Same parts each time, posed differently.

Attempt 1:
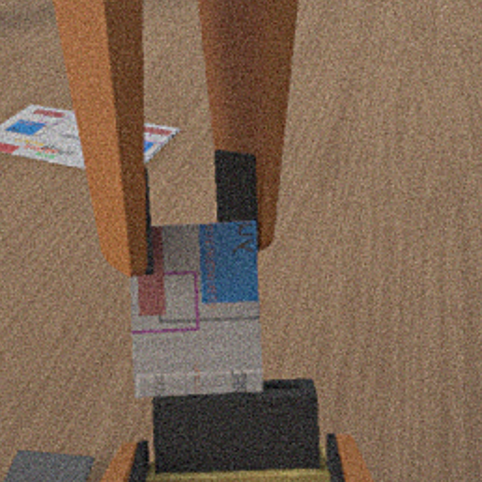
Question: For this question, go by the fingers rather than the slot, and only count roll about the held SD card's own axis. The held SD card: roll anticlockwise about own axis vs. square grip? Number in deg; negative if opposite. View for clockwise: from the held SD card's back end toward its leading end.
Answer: -31
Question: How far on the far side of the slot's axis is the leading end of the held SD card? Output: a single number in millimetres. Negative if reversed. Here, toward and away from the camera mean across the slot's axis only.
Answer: -1.7
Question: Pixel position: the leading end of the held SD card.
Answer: [199, 393]
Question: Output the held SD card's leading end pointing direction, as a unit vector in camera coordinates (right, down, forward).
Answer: [0.04, 1.00, 0.01]

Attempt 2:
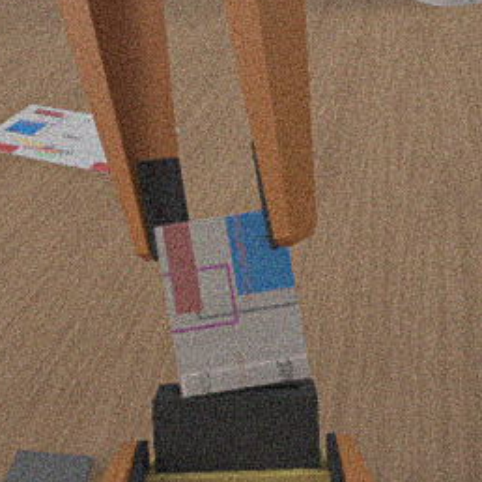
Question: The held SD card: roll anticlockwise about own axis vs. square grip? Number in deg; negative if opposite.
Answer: 23
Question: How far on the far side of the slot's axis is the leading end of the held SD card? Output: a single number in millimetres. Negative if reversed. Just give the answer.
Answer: -3.5
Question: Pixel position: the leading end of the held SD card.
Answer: [246, 385]
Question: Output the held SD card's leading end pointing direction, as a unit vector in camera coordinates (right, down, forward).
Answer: [0.17, 0.99, 0.00]

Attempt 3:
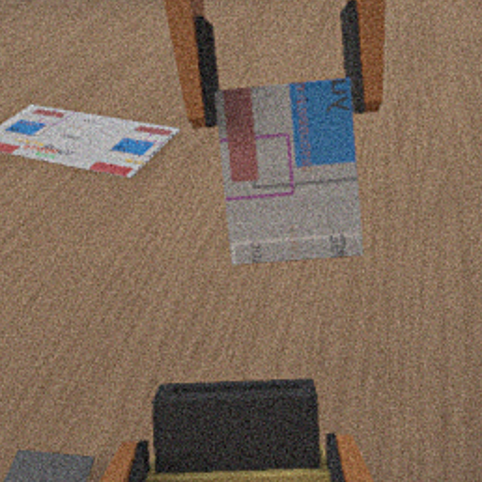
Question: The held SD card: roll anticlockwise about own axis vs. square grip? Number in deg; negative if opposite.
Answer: 0
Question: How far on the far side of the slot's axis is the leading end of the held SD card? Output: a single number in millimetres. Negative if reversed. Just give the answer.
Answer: -4.9
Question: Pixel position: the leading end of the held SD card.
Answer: [296, 259]
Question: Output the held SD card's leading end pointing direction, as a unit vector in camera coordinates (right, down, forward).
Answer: [0.09, 0.99, 0.11]

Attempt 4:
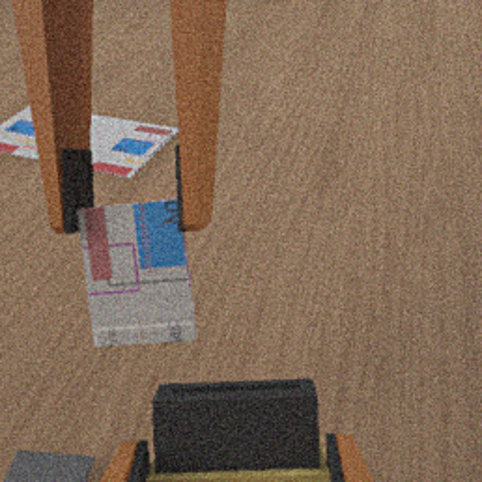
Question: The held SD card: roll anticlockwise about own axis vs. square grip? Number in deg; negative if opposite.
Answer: 0
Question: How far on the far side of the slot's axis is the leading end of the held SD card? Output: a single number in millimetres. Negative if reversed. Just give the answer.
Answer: 24.3
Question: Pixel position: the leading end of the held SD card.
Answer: [145, 342]
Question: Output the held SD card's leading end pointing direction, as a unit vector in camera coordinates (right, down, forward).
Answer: [0.11, 0.99, 0.03]

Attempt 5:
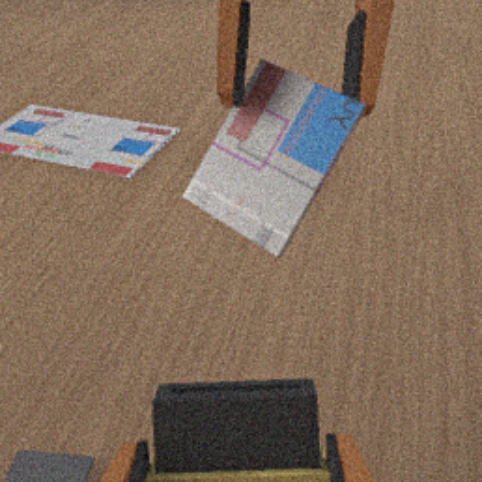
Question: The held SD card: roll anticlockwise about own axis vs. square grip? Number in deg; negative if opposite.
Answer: -27
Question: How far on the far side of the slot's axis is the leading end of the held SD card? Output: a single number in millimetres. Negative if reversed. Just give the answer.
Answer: -0.2
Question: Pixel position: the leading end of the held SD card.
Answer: [229, 226]
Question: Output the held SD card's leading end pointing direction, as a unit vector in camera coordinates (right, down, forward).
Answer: [-0.50, 0.87, -0.01]

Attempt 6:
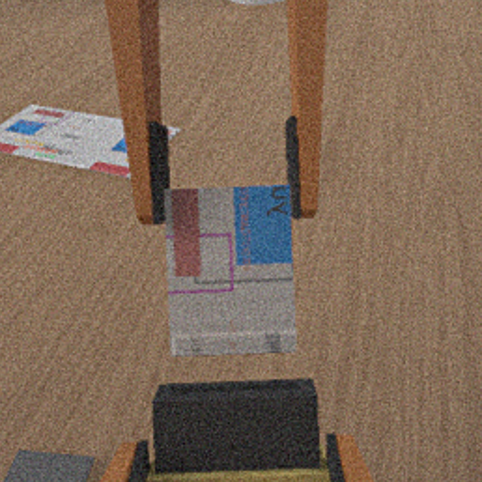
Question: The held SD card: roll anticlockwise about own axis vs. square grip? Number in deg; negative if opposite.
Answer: 0
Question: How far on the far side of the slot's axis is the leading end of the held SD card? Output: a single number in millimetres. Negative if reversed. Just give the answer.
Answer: 0.0
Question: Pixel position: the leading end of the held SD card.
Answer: [233, 353]
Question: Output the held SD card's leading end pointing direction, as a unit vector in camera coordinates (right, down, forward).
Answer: [0.04, 1.00, 0.01]
